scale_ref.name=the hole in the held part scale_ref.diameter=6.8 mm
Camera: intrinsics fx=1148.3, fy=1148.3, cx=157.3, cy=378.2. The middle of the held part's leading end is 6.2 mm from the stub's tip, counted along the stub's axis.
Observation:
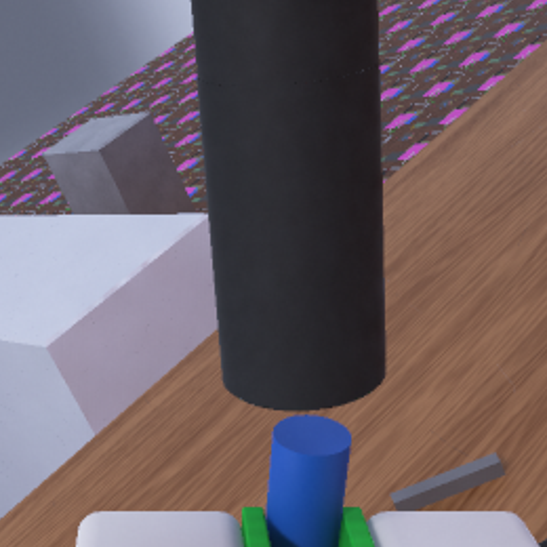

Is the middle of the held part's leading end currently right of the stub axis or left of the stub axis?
left
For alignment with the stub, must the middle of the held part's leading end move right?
yes
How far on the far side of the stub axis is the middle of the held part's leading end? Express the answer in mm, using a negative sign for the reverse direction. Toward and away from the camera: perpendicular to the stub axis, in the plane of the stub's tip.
-1.8
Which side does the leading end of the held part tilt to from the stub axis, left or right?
right
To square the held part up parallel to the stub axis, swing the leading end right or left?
left
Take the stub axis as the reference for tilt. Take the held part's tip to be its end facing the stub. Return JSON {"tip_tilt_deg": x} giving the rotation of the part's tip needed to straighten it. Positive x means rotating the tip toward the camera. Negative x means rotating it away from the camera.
{"tip_tilt_deg": -3}
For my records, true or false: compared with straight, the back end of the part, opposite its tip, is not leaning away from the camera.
False
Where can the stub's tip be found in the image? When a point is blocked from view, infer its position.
x=312, y=434
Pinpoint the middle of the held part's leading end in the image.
x=303, y=376
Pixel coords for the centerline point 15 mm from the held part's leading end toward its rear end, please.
x=293, y=185
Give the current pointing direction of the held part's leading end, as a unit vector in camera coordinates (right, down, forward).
[0.10, 0.90, 0.41]
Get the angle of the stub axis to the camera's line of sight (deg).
59
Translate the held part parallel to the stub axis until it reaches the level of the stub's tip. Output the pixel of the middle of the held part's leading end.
x=296, y=444
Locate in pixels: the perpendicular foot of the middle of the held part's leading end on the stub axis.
x=319, y=367
